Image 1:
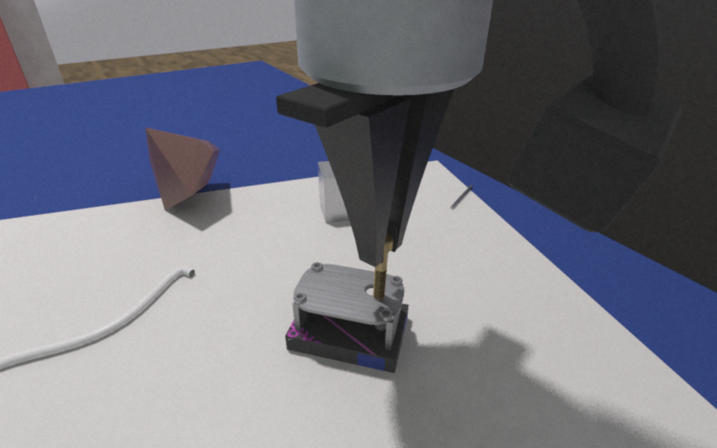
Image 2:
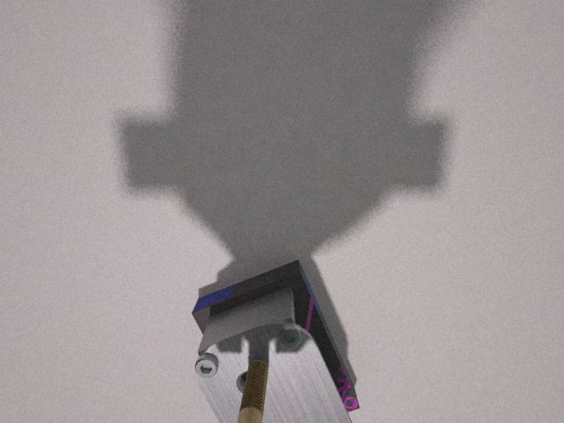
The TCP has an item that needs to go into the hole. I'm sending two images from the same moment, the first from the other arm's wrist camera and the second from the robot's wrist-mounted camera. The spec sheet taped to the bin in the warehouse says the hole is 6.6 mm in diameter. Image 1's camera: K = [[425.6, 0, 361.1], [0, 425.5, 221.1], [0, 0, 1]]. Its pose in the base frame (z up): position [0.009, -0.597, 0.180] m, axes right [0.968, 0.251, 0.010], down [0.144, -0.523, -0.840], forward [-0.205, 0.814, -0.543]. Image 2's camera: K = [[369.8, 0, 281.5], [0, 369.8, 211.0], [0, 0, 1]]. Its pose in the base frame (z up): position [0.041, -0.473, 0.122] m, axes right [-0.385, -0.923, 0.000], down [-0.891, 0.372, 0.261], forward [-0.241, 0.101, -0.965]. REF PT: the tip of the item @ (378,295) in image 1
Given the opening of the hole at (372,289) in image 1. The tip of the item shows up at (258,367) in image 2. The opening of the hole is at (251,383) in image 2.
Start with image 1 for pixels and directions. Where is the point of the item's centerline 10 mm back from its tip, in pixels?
(379,280)
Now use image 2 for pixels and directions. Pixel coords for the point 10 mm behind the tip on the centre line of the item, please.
(254,393)
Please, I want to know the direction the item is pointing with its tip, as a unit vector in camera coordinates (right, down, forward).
[0.05, -0.26, 0.96]
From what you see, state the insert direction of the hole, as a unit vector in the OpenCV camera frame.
[0.00, -0.26, 0.97]
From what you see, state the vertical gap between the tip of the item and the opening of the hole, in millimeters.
0.3
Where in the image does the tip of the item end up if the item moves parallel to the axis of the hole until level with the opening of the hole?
(258,367)
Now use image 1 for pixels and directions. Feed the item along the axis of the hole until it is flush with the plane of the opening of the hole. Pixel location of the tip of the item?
(378,296)
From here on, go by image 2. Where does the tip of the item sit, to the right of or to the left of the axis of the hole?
right
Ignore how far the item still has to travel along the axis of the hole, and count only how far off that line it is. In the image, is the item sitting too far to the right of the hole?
Yes
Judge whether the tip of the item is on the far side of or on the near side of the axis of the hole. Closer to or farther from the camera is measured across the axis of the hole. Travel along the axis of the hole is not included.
near side
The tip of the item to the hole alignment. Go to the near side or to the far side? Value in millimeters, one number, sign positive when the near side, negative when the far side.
-5.6
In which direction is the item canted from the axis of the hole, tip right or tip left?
right
